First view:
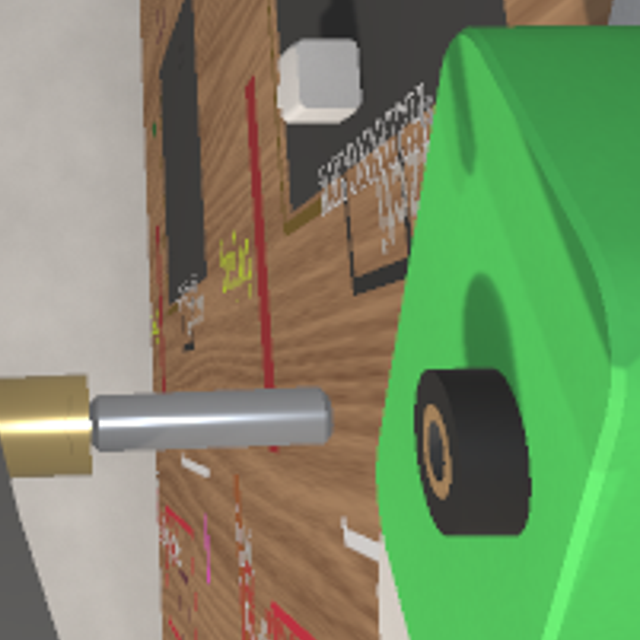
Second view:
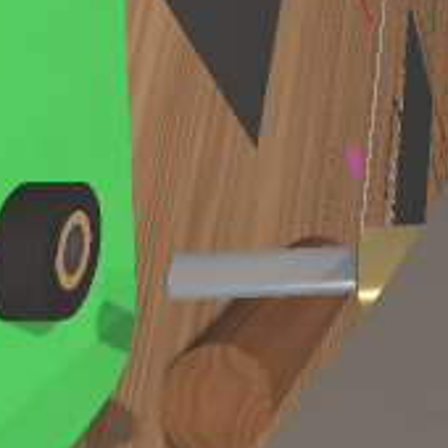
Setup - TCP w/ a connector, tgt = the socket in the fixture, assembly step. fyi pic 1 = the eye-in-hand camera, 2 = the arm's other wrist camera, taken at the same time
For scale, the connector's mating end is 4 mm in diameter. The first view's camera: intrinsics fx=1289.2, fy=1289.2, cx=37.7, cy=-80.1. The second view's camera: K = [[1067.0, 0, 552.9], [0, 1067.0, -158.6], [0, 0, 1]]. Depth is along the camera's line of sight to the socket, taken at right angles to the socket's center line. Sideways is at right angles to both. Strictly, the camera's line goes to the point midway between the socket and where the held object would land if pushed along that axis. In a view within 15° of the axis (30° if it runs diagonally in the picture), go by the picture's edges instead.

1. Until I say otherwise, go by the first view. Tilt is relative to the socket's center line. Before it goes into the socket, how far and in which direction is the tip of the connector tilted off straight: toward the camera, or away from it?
2° toward the camera
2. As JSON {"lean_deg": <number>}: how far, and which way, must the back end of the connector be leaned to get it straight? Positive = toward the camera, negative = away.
{"lean_deg": 2}
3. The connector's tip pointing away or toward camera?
toward
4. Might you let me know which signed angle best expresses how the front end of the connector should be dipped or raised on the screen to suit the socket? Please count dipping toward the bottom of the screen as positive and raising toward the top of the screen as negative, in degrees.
+2°
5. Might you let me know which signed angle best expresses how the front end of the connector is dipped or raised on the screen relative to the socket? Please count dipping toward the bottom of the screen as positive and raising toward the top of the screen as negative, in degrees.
-2°
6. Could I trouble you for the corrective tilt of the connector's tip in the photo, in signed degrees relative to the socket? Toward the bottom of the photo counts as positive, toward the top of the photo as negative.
+2°
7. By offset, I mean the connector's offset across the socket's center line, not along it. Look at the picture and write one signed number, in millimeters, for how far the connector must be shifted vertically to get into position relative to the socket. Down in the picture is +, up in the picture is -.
+2.6 mm
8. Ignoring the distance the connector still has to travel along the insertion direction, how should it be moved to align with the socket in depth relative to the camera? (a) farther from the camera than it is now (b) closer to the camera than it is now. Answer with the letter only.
a
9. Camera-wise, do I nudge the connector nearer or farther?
farther
